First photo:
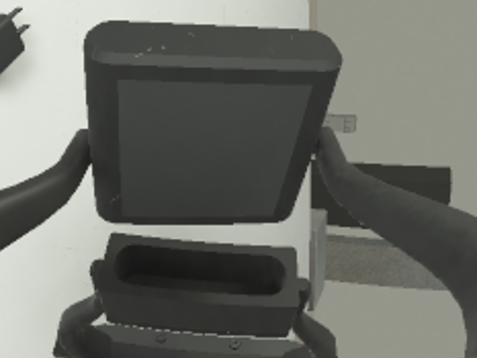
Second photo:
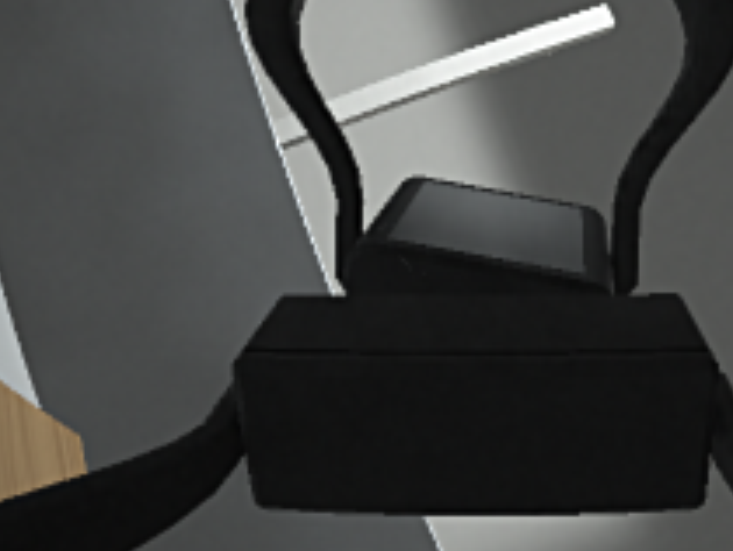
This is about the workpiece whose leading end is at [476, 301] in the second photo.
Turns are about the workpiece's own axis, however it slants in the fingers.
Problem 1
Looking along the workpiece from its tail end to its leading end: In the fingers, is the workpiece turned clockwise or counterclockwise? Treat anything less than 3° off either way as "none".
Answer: Counterclockwise
